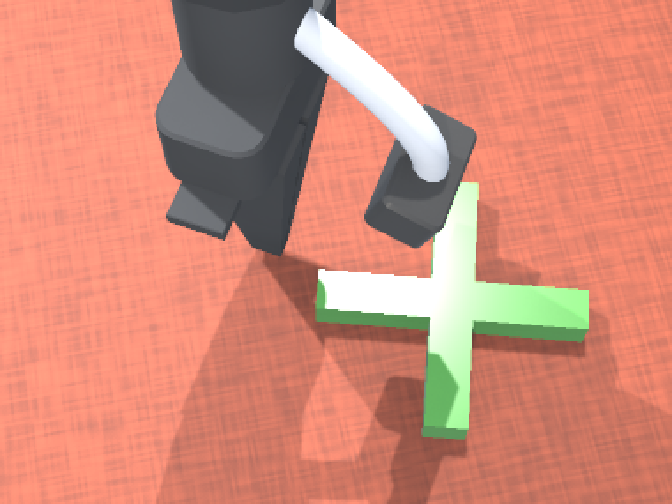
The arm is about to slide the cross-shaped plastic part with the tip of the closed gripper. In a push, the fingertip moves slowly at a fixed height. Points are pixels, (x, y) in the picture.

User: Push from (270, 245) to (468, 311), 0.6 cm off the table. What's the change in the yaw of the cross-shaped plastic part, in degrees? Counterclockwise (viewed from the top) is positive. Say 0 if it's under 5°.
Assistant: 0
